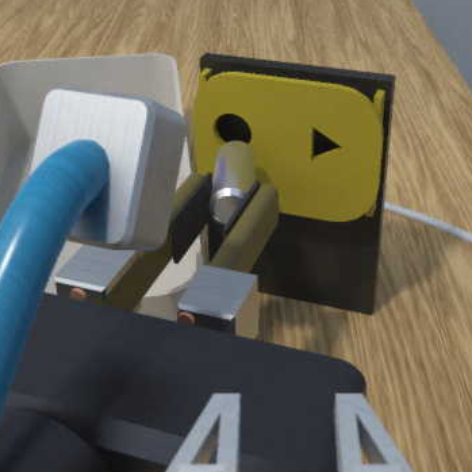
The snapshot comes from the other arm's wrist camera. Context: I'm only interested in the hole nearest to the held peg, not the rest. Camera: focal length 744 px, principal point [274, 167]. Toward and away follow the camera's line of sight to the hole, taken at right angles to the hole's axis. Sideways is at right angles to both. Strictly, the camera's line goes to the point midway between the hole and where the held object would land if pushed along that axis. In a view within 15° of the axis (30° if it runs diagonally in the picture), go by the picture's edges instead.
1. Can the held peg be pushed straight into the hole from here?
No. Tilt the held peg's back end 14.1° to the left and 10.5° further from the camera, pivoting on its tip. Move the held peg 8.0 mm to the left and 2.2 mm nearer to the camera. Then guide it straight in.
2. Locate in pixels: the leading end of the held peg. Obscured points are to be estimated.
[236, 156]
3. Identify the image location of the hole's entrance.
[232, 132]
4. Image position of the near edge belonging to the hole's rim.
[242, 118]
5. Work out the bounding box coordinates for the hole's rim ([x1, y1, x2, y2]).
[213, 113, 251, 150]
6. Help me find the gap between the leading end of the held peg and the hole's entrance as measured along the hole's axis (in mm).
8.9 mm
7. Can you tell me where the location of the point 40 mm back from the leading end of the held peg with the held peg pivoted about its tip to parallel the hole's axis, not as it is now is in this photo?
[200, 203]
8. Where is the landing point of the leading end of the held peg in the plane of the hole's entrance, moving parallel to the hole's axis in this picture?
[244, 147]
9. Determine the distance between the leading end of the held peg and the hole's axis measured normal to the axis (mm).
8.3 mm
